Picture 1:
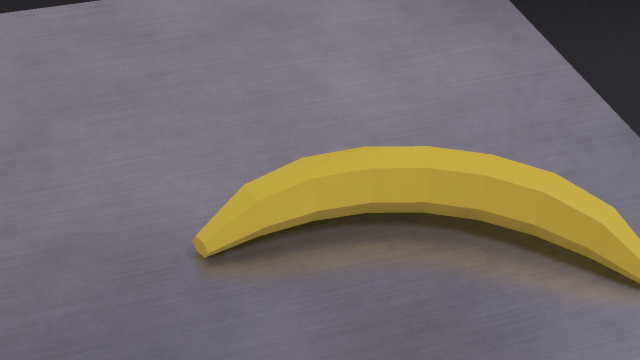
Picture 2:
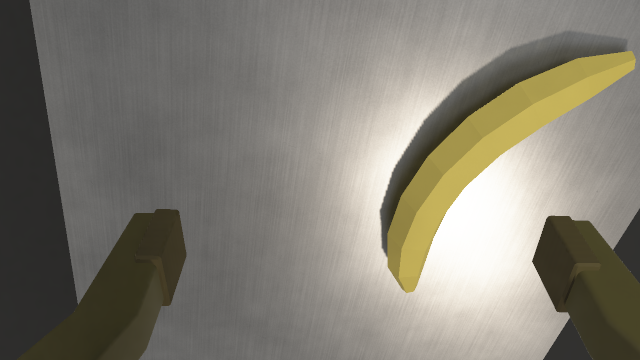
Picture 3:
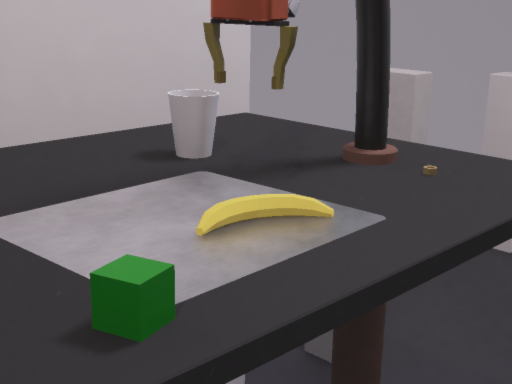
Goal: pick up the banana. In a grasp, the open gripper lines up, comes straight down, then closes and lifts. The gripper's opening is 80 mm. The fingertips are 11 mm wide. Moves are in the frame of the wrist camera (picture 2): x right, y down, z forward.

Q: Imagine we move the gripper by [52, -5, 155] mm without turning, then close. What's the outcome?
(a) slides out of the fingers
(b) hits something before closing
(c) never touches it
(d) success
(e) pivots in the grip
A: a

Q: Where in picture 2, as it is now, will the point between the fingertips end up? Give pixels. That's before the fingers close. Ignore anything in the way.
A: [434, 194]

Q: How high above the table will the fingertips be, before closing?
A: 15 mm
